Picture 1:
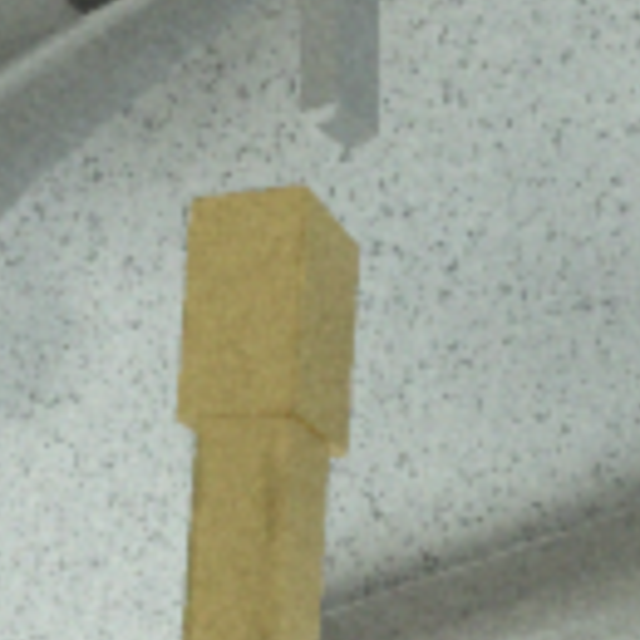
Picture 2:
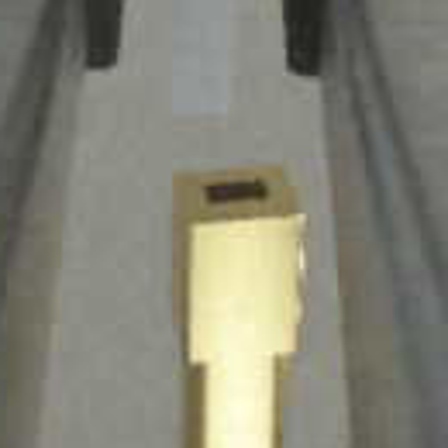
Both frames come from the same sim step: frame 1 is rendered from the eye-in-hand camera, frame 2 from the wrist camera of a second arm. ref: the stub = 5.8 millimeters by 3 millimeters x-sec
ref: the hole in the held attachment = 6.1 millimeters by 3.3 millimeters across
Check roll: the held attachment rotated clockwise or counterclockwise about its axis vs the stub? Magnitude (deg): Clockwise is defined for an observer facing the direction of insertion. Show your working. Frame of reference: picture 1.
Across its leading end, its midline runs from (219, 227) to (336, 214)
Matched to the stub, that would run from (225, 232) to (331, 210)
So it's rolled about 12° clockwise
So: clockwise, 12°
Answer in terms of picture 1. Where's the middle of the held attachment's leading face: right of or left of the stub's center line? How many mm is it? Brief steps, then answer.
Leading end at (277, 221), stub at (340, 134)
Gap along the axis ≈ 6.8 mm
Pushed straight on, it lands at (277, 125)
Its miss has a component of 62.7 px left
Scale that way ≈ 14.66 px/mm
Offset = 62.7 / 14.66 = 4.3 mm
So: left, 4.3 mm
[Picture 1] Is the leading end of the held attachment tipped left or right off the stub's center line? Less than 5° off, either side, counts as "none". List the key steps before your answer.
Leading end at (277, 221)
20 mm back along its center line: (259, 511)
If it were straight, that would be at (276, 509)
The difference has a component of 18.0 px left
At about 14.98 px/mm, that's 18.0 / 14.98 = 1.2 mm
Its rear end leans asin(1.2 / 20) = 3° that way, so its leading end points right
So: none
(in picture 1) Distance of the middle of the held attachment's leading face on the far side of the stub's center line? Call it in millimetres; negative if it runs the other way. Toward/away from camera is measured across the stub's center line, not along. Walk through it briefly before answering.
Picture 1: leading end at (277, 221), stub at (340, 134)
Picture 2: leading end at (236, 191), stub at (201, 111)
Let g be the gap along the axis, d the offset away from picture 1's camera, and s the offset to the right in picture 1
s ≈ -4.3 mm
In picture 1 it looks 5.4 mm out along the axis: 0.9 g + 0.44 d + 0.01 s = 5.4
In picture 2 it looks 3.5 mm across the axis (right is positive): -0.86 d - 0.52 s = 3.5
Solving: g = 6.8 mm, d = -1.5 mm
So: -1.5
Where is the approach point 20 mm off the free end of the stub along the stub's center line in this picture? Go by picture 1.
(340, 416)
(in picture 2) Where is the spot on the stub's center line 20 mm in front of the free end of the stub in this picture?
(197, 284)
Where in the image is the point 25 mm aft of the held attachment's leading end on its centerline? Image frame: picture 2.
(230, 415)
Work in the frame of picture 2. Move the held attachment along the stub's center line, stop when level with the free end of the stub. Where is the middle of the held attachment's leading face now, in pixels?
(238, 129)
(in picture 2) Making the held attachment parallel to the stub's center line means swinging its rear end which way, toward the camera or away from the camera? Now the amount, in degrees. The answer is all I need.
away, 4°
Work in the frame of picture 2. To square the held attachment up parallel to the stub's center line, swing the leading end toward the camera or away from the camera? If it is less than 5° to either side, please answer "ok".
ok
